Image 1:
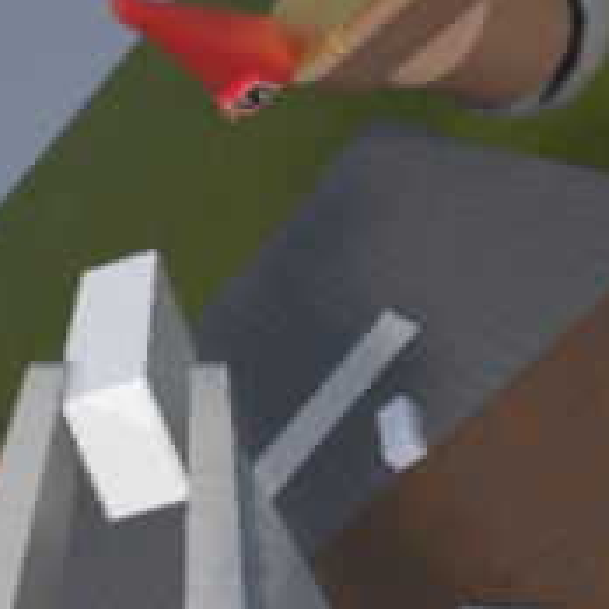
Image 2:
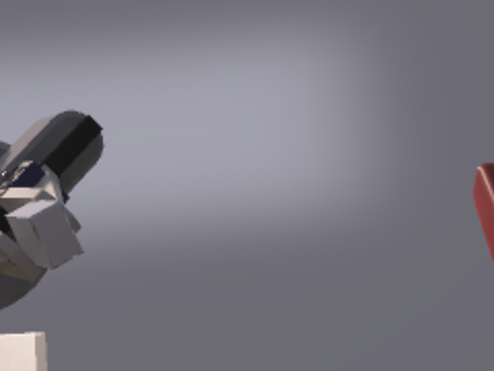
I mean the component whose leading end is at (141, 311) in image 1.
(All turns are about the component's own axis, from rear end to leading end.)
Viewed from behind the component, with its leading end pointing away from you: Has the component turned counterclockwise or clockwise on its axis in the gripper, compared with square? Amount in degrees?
19 deg counterclockwise
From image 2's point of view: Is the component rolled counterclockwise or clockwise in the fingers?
Clockwise
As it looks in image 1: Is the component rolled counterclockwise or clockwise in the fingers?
Counterclockwise
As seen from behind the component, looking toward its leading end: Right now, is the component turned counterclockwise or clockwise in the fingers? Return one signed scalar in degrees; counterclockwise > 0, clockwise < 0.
+19
